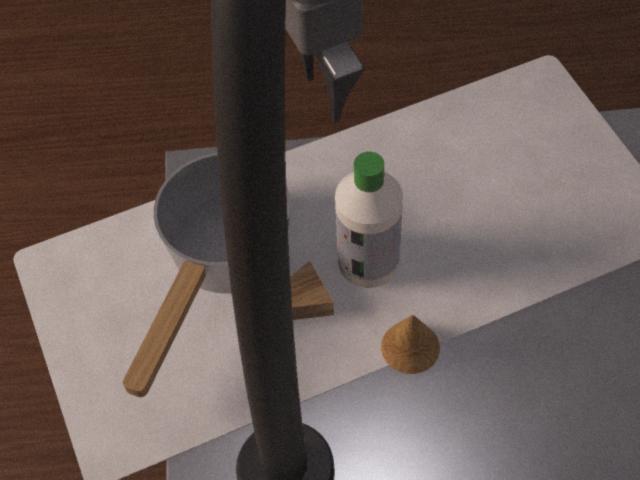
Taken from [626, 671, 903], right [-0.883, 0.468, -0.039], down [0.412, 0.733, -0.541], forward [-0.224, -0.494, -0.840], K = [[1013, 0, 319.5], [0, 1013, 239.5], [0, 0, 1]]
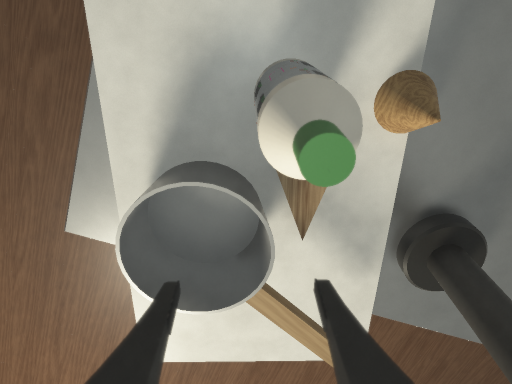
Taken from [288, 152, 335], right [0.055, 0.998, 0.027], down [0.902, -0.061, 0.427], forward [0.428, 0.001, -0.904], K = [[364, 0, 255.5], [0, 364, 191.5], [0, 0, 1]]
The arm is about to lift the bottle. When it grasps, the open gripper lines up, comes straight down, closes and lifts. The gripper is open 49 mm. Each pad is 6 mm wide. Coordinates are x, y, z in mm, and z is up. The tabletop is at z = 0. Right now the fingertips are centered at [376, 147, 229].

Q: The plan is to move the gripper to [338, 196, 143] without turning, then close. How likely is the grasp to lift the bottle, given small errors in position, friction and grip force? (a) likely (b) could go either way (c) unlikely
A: c
